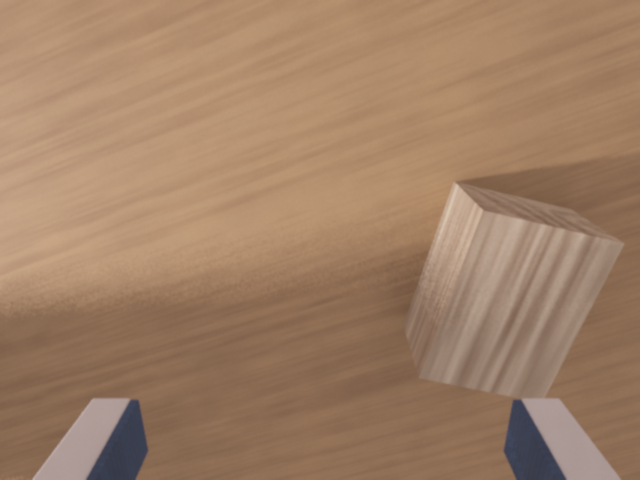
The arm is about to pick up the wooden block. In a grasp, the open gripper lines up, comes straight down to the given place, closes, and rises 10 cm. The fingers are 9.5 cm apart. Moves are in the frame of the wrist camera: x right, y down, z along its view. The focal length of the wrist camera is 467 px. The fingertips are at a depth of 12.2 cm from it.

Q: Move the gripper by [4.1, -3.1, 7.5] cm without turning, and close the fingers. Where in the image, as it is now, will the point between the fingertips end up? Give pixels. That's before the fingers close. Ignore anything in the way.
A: [420, 281]

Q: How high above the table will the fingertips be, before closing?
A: 1.2 cm

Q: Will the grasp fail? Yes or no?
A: Yes

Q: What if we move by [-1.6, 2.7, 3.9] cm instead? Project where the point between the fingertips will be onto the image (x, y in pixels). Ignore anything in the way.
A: [276, 459]

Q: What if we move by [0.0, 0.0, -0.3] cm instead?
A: [325, 429]

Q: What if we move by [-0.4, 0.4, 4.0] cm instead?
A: [312, 389]

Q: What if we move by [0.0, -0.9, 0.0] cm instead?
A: [325, 390]

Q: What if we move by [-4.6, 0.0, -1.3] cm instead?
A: [131, 446]

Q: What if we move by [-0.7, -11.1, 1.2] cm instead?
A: [301, 22]

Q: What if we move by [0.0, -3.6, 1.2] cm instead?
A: [324, 284]
